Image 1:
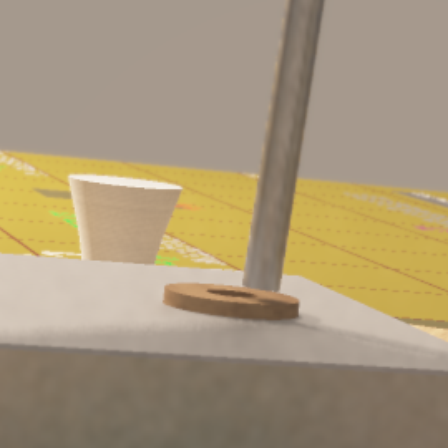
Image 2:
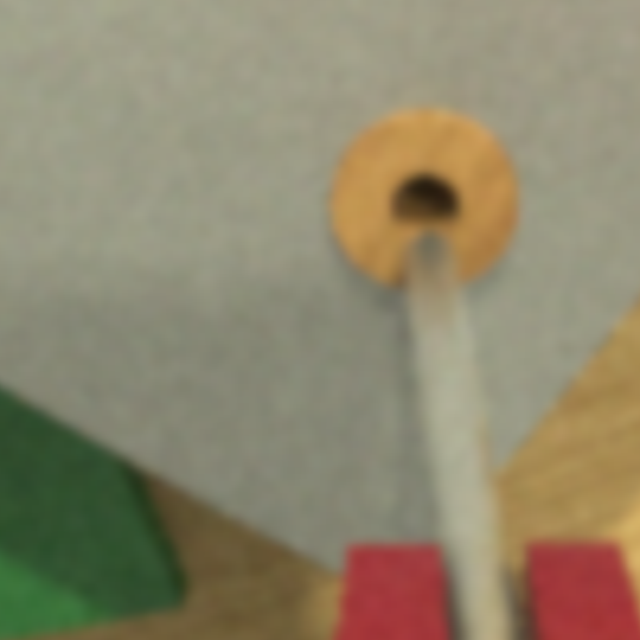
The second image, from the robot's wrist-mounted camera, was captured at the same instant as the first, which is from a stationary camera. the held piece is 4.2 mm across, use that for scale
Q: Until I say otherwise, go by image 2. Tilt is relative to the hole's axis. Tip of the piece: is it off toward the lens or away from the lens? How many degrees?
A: Toward the lens, 1.8°

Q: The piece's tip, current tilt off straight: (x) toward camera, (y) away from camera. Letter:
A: x

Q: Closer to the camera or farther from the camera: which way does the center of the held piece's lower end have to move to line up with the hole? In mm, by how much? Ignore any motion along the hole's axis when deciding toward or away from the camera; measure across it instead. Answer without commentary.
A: Closer, 3.7 mm

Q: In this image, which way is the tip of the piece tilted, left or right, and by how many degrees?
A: Left, 1.9 degrees

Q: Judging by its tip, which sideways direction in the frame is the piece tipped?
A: Left

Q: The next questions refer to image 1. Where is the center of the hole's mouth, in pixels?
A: x=232, y=293

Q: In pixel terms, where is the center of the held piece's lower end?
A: x=260, y=288

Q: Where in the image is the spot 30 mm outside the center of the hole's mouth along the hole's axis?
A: x=261, y=20

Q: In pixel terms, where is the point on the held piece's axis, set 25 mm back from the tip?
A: x=295, y=60

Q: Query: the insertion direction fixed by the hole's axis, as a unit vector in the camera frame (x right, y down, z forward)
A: [-0.11, 0.98, 0.14]

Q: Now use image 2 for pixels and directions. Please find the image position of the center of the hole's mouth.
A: x=425, y=206

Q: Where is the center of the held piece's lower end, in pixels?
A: x=428, y=255

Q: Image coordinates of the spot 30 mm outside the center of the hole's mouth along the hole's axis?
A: x=438, y=395

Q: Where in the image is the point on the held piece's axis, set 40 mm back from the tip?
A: x=474, y=568

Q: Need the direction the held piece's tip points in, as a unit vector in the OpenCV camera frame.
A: [-0.04, -0.28, 0.96]

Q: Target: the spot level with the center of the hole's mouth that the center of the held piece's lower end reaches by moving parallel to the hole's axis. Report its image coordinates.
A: x=428, y=249

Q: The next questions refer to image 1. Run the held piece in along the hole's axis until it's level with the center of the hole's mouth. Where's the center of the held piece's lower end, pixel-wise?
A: x=259, y=298
